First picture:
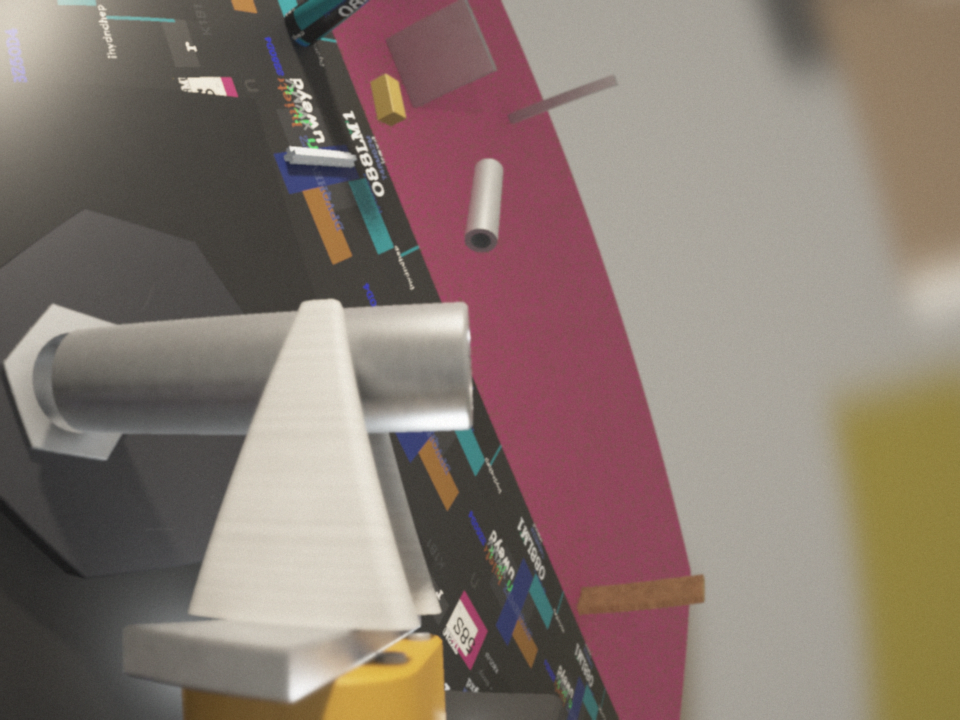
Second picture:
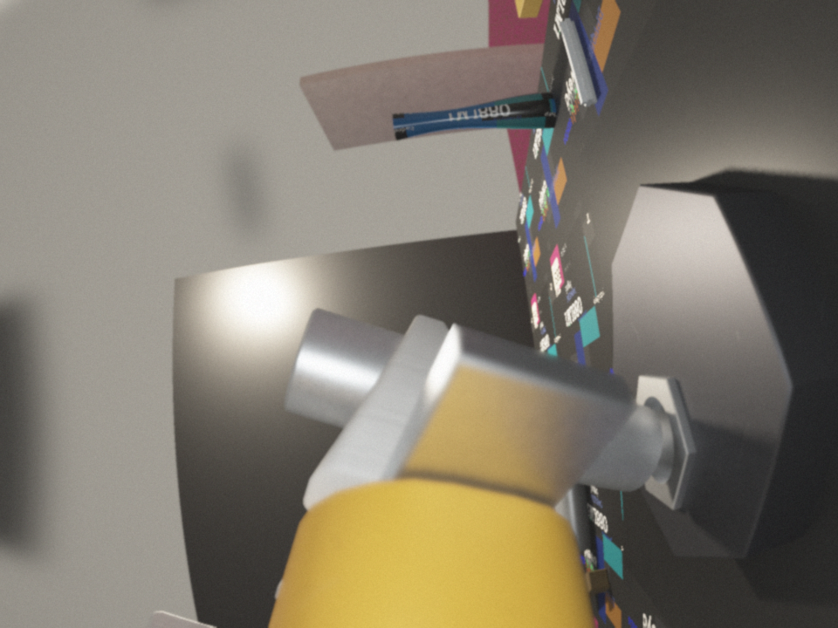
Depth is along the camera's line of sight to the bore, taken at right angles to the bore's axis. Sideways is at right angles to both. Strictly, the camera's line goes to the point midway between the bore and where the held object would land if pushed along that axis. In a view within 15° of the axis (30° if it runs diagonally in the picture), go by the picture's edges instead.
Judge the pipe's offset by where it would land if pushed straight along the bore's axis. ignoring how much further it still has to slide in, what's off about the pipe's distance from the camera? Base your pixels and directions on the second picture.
it's too close
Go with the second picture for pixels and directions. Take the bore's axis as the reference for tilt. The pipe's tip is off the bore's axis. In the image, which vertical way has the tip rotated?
Down
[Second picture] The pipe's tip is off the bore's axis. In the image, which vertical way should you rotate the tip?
Up
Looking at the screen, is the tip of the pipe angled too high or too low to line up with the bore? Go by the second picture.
Too low
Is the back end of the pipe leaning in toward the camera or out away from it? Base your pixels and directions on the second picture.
toward
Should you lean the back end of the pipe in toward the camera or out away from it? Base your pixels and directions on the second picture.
away
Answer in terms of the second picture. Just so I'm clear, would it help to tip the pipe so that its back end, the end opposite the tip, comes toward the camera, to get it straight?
No
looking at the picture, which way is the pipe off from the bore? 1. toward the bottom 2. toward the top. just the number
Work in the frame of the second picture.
1
